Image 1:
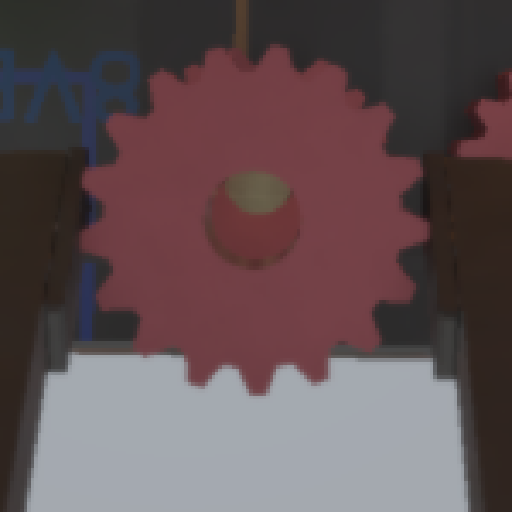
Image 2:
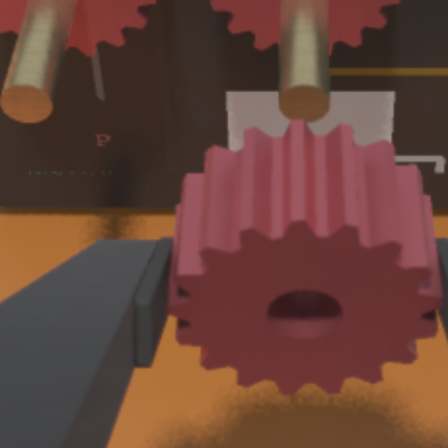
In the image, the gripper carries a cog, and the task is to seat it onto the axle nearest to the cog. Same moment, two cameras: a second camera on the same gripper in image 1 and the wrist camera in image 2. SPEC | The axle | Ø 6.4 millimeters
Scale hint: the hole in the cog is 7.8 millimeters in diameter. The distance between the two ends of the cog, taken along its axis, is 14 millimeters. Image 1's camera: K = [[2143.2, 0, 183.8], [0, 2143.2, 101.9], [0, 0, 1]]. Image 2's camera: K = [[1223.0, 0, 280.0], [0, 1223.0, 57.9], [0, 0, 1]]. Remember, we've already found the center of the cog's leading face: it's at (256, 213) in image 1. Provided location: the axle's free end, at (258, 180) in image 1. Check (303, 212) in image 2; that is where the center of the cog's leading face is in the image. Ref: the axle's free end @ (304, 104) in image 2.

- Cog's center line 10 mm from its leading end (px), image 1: (253, 218)
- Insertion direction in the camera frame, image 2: [0.02, -0.64, 0.77]
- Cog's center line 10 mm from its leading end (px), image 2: (304, 283)
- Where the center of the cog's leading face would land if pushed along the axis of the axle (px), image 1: (259, 205)
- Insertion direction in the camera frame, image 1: [0.05, 0.01, 1.00]
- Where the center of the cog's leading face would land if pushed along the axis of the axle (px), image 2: (303, 89)
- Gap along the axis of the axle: 20.5 mm
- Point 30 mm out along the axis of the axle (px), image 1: (254, 188)

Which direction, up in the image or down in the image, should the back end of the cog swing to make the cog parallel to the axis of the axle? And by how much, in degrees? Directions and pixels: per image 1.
0°

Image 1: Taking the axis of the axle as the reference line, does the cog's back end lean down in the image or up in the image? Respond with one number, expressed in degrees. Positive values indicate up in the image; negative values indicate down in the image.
0

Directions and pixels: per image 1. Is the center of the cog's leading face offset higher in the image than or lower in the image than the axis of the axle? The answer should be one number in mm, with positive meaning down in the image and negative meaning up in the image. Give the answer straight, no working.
2.5
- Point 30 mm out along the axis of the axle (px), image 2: (304, 294)
